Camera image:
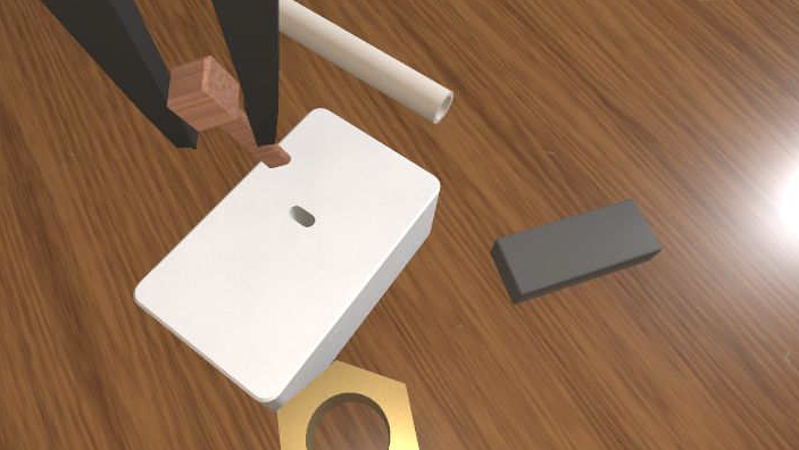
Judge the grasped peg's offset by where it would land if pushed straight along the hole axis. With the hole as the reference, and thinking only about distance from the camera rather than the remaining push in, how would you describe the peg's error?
Further from the camera than the target
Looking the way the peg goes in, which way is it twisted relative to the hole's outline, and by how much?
Counterclockwise, 39°
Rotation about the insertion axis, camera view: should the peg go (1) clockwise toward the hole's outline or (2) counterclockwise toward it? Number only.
1
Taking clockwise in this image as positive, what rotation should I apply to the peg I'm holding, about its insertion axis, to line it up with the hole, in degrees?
+39°
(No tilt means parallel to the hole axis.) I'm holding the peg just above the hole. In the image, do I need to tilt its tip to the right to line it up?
No
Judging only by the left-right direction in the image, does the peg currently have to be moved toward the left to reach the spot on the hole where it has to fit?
No
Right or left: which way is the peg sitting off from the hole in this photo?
left
